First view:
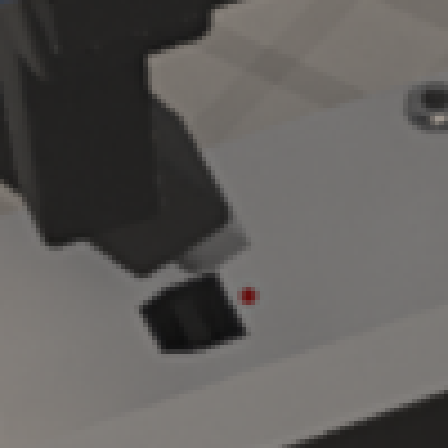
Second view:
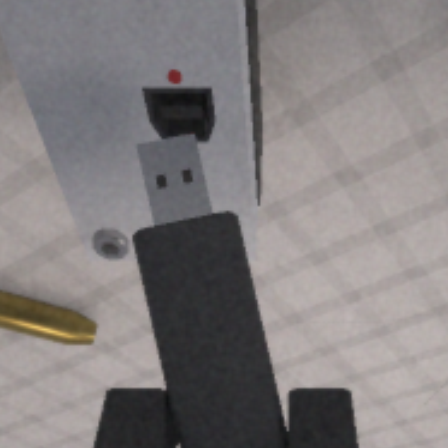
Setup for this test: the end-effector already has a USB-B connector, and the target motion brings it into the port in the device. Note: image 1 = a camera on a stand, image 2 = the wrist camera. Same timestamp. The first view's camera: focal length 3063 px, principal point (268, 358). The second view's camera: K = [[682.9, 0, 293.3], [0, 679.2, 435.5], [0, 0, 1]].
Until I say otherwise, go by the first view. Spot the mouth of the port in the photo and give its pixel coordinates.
(190, 316)

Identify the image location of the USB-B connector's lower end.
(207, 234)

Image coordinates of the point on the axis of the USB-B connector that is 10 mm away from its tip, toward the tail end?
(167, 203)

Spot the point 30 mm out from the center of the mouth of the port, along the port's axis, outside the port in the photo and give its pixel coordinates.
(166, 114)

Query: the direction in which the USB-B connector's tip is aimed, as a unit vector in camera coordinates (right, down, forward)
[0.38, 0.27, 0.88]

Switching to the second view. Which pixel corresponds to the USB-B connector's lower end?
(168, 149)

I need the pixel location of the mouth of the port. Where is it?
(181, 116)

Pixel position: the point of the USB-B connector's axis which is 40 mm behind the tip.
(232, 427)

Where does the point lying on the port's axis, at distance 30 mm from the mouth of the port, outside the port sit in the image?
(164, 270)

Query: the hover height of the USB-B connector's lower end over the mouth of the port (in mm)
10.8 mm

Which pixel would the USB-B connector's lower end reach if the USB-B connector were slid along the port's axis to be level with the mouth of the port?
(174, 98)

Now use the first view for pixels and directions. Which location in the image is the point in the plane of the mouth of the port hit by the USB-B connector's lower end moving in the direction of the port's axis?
(215, 304)

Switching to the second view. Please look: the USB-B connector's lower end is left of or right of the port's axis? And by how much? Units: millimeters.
Left, 1.3 mm

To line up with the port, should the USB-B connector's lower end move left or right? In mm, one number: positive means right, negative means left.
1.3

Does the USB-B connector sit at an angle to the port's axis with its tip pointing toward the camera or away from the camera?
Toward

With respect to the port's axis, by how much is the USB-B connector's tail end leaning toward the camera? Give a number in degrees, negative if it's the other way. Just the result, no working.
-23.2

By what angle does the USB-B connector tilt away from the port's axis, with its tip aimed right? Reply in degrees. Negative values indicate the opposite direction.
-18.8

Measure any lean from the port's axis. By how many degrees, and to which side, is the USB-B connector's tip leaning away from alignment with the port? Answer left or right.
18.8 degrees, left

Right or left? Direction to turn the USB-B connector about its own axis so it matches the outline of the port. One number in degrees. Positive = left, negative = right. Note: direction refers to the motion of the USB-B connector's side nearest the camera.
0.0

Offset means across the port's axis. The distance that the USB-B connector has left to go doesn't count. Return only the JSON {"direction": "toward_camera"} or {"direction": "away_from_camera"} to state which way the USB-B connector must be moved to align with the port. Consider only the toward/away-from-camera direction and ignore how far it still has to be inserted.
{"direction": "away_from_camera"}

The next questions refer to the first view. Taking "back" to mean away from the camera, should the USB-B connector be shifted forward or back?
forward

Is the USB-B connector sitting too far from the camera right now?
Yes
